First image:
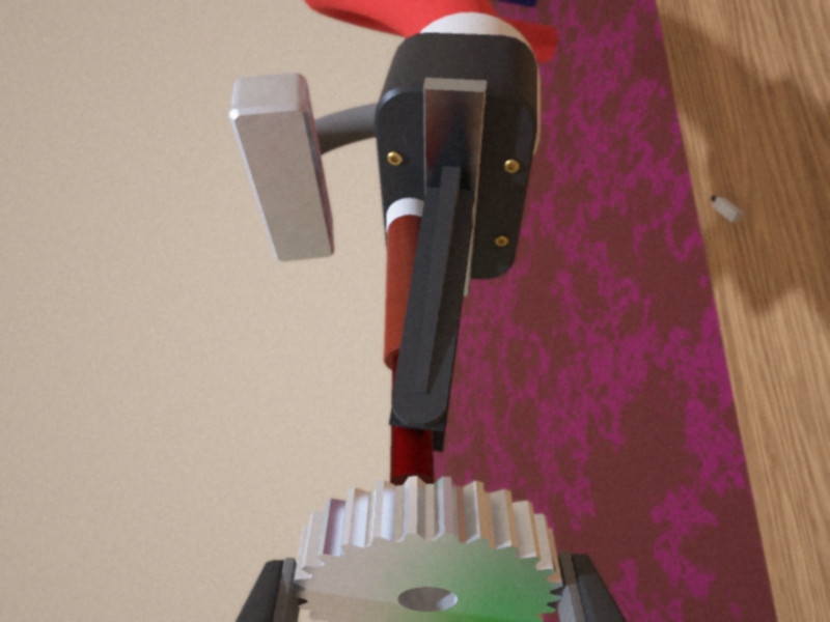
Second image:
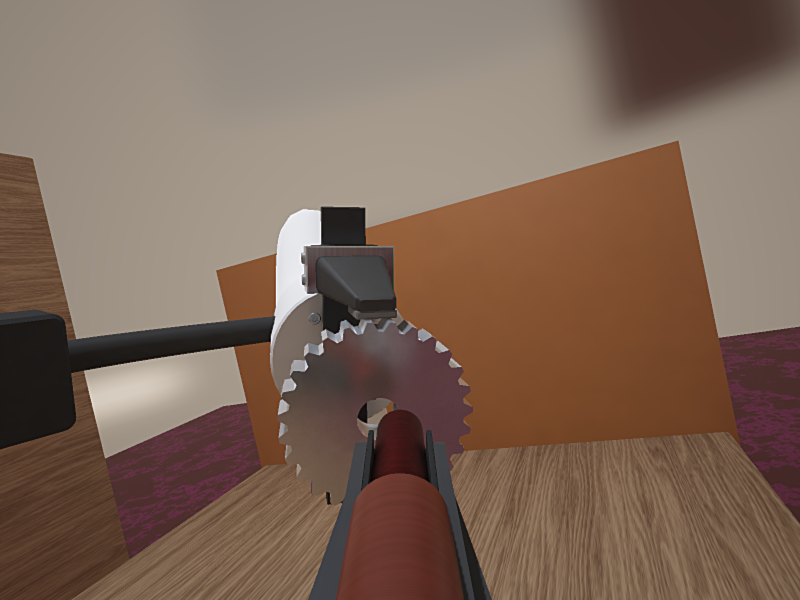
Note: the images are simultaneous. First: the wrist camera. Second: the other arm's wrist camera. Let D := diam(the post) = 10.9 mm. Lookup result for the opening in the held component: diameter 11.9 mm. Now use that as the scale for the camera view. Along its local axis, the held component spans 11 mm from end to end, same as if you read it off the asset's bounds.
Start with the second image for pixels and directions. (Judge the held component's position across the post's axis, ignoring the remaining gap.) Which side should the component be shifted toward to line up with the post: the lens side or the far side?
the lens side
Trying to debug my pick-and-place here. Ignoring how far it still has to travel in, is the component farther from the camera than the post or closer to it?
Farther
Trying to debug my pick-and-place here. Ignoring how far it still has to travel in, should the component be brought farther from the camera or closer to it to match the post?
Closer
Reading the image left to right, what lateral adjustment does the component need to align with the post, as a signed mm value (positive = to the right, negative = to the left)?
+5.5 mm
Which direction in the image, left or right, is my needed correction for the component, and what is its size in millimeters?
Right, 5.5 mm
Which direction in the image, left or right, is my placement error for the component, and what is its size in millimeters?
Left, 5.5 mm
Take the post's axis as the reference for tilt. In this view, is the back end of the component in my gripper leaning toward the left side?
Yes
